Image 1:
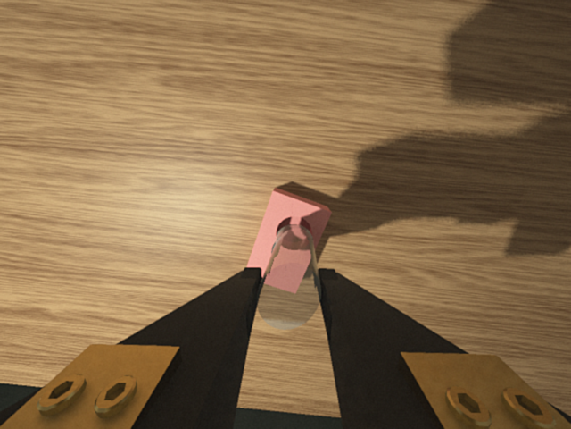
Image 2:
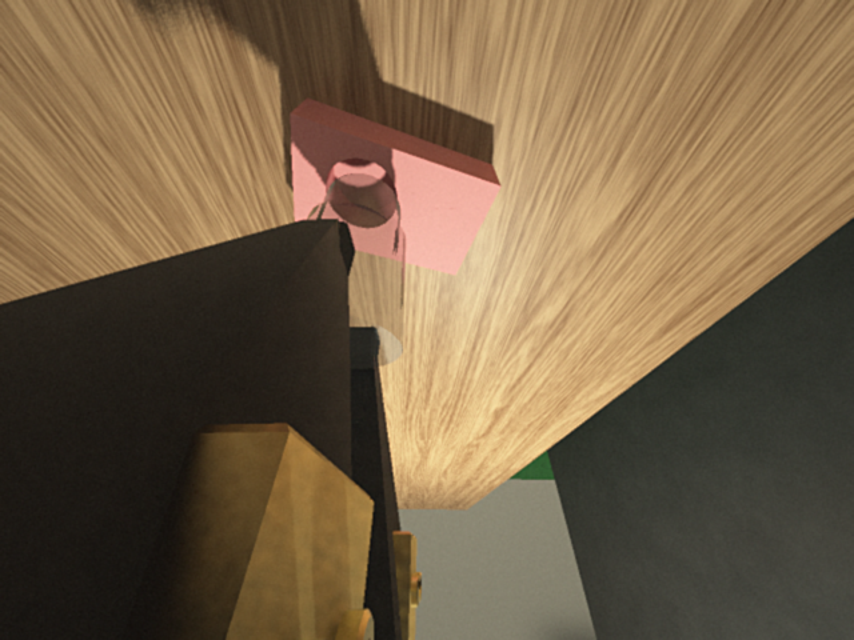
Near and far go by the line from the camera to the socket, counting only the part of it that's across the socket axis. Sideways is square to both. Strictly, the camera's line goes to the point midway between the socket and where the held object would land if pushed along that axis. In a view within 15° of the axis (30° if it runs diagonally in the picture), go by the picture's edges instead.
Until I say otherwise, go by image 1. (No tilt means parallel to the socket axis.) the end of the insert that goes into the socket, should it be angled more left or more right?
left
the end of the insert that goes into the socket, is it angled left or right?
right
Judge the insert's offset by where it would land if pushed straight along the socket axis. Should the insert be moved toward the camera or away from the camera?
toward the camera
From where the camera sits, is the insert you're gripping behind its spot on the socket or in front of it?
Behind
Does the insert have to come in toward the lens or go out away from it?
in
